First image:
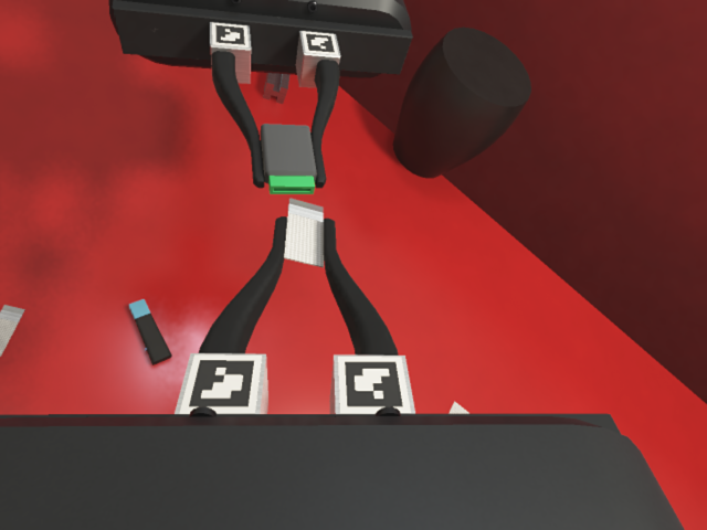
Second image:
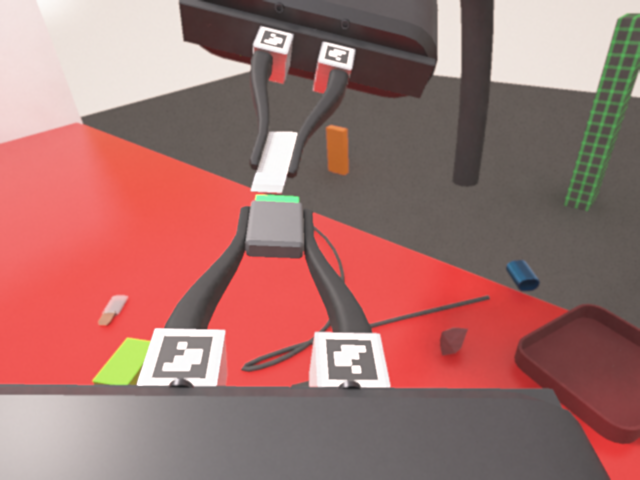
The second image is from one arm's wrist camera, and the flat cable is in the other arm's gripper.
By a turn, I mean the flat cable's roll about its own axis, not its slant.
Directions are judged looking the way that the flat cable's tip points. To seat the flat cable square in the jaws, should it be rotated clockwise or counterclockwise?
counterclockwise

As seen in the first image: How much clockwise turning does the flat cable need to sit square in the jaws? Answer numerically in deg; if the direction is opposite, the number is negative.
-15

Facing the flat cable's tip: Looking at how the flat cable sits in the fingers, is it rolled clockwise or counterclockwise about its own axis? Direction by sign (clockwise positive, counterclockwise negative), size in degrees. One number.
-15
